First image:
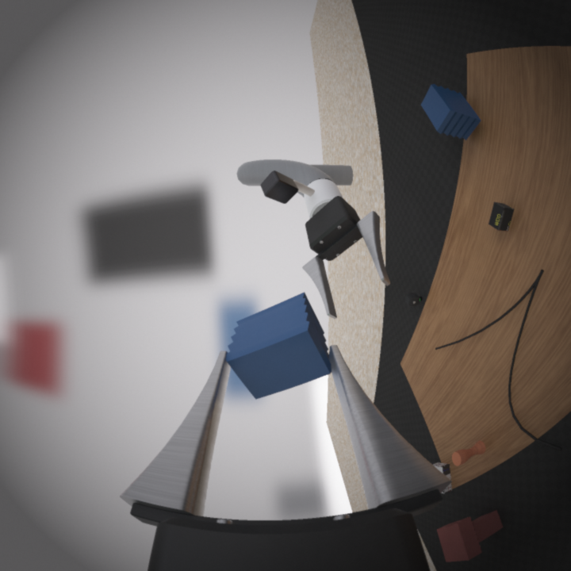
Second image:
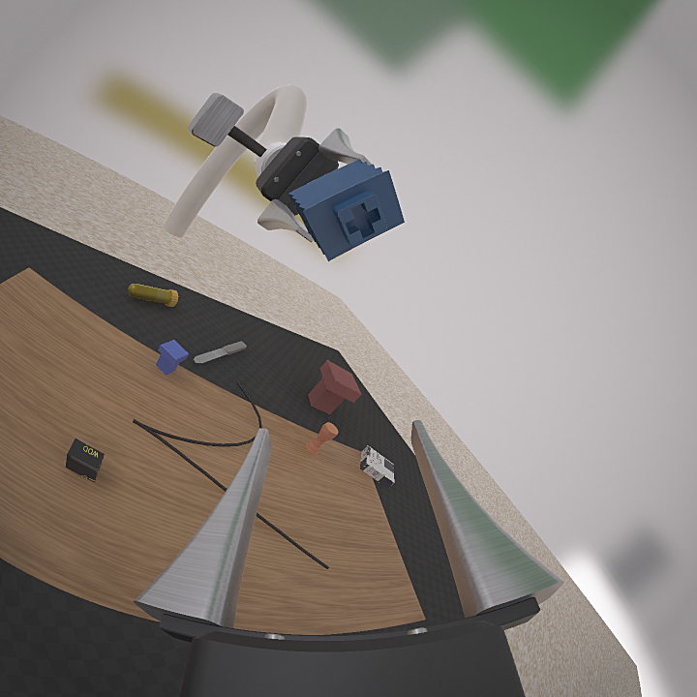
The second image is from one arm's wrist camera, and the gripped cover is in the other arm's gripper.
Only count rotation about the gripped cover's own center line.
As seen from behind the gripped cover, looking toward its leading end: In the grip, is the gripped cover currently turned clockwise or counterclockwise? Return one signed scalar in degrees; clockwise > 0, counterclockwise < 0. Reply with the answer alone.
-23
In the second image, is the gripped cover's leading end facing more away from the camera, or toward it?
toward
